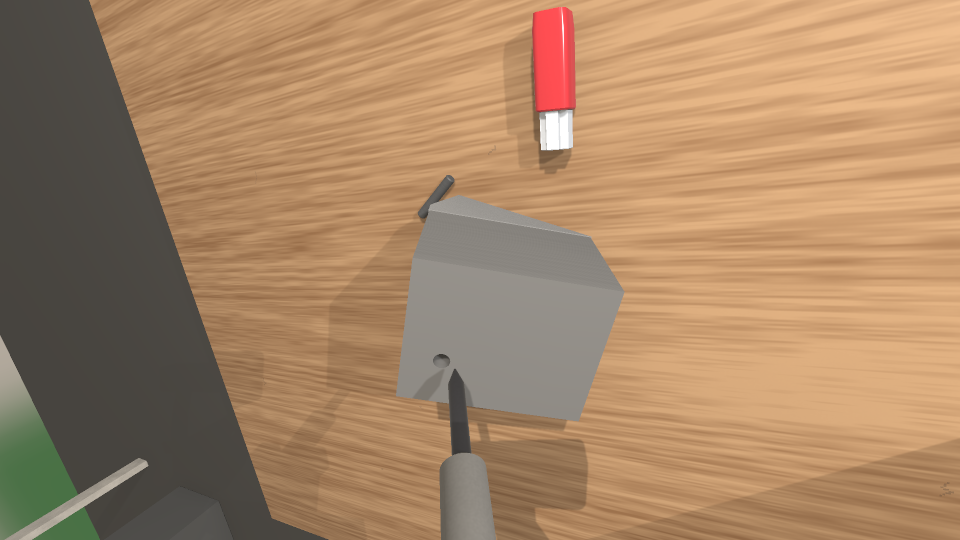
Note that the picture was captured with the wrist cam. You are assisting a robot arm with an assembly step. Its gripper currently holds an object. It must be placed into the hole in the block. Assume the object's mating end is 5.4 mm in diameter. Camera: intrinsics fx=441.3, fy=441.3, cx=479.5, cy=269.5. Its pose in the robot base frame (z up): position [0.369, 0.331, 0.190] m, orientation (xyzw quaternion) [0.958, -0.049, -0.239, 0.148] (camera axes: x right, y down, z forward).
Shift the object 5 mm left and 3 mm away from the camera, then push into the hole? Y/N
No. Tilt the object's tail end 6° left, pivoting on its tip. Then make that move, and guide it straight in.

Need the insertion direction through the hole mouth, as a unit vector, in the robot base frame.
[-0.41, 0.17, -0.89]

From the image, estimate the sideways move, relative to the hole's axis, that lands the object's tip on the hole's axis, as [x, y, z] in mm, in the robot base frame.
[-5.2, -1.2, 2.2]

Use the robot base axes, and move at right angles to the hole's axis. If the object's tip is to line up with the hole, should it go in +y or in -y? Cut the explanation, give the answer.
-y
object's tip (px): (454, 369)
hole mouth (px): (441, 361)
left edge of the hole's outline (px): (433, 360)
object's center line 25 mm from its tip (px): (459, 422)
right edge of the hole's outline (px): (450, 361)
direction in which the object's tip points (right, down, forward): [-0.10, -0.42, 0.90]
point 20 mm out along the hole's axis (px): (436, 398)
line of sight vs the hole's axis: 37°
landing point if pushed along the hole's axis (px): (456, 356)
